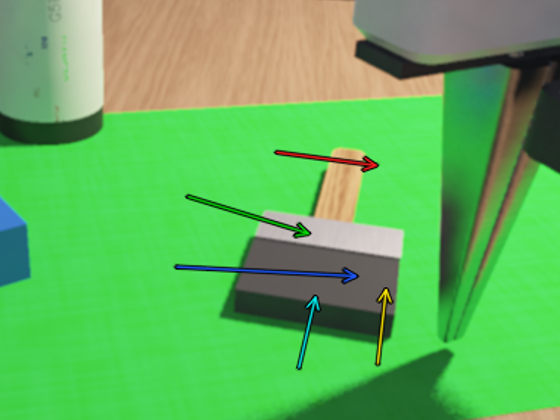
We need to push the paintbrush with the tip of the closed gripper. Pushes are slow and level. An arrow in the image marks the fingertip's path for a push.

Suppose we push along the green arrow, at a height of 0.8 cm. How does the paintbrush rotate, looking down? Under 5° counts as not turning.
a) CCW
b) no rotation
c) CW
b
